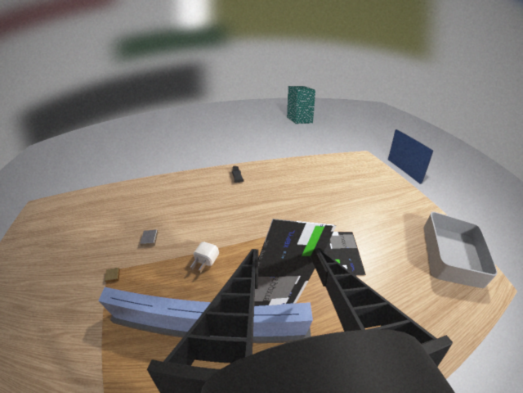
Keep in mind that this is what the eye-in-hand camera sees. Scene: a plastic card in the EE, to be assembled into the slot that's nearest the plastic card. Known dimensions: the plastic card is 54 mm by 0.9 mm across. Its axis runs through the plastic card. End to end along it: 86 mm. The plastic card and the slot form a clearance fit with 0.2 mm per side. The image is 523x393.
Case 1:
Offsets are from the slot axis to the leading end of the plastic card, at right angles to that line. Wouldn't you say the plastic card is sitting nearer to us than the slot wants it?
No
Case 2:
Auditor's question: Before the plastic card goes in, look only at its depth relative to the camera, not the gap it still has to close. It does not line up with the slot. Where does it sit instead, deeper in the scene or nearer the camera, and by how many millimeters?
Deeper in the scene, 3.9 mm
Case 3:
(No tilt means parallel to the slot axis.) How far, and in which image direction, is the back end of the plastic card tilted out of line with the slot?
15° to the right
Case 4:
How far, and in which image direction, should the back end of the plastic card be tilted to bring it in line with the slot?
15° to the left
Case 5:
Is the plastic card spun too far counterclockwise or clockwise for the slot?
Counterclockwise
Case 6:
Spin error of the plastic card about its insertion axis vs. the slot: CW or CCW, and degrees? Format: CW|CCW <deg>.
CCW 16
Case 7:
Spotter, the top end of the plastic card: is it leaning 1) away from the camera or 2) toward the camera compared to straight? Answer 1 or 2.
1
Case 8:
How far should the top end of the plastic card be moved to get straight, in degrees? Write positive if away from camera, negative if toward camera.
-15°
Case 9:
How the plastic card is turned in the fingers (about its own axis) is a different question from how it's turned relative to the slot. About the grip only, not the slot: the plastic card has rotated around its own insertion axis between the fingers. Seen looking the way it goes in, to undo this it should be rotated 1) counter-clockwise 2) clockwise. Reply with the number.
2
